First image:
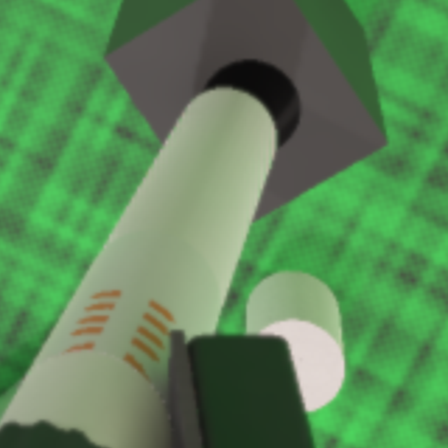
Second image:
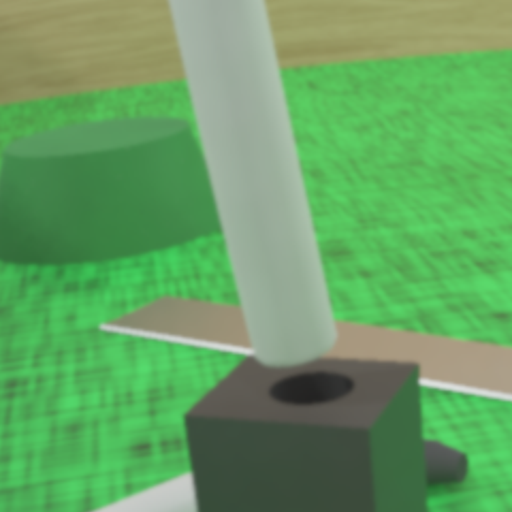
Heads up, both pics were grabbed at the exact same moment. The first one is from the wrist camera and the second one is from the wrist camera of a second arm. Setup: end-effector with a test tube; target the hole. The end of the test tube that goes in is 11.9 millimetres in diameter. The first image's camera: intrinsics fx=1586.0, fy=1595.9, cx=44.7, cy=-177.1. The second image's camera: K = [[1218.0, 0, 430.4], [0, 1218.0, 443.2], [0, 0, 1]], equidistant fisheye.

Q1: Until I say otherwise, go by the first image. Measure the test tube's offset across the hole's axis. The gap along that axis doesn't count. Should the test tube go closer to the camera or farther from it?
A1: Closer
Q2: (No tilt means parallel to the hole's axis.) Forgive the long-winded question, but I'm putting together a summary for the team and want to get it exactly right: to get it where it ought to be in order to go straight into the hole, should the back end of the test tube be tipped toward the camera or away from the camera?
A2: Away
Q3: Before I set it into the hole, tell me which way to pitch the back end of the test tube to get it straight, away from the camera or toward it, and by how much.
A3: Away from the camera by 4°
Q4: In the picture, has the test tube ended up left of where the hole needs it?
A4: Yes
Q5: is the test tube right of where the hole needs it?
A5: no
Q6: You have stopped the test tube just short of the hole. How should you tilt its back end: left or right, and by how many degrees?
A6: Right, 6°
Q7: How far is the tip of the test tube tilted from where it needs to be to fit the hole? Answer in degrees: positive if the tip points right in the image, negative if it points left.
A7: +6°
